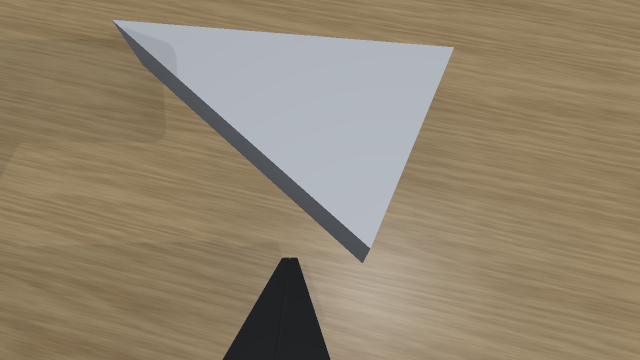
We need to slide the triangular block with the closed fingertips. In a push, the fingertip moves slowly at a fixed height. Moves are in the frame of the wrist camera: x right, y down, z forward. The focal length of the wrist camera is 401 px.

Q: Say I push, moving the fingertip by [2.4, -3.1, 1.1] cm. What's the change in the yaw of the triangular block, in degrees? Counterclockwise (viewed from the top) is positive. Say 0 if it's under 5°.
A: 22

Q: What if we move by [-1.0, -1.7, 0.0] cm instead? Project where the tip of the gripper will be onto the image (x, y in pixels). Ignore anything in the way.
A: [256, 208]

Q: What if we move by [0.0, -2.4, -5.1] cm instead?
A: [268, 191]
